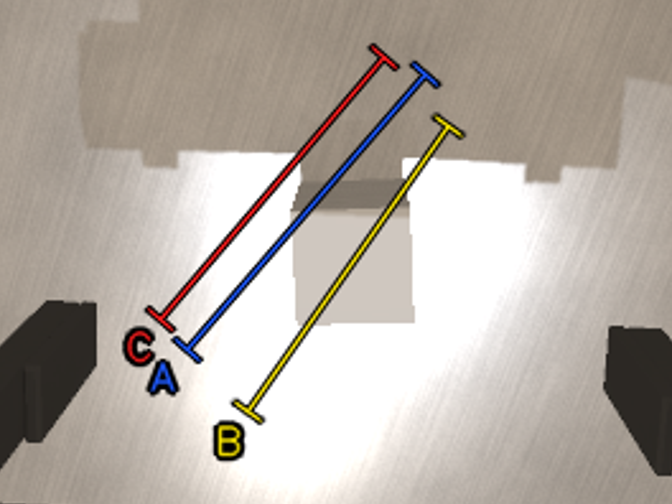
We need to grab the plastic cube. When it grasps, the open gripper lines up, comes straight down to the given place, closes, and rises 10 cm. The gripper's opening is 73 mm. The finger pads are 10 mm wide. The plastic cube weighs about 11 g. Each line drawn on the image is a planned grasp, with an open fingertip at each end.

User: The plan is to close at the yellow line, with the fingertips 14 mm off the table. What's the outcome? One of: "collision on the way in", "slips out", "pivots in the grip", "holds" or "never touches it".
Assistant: holds
